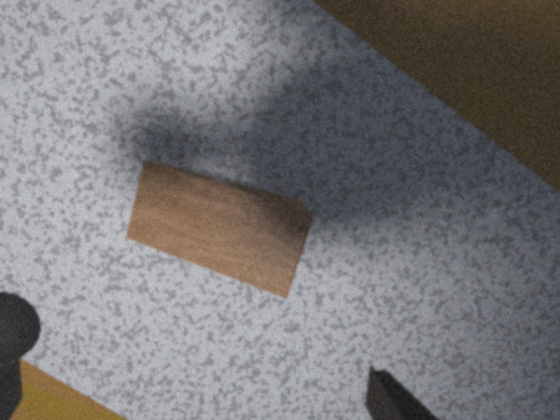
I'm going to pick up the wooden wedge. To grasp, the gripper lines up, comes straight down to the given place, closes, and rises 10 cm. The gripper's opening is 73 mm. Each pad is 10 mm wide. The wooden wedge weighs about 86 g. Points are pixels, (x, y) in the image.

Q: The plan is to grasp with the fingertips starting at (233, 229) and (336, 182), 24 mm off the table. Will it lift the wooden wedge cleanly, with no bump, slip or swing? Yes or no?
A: No
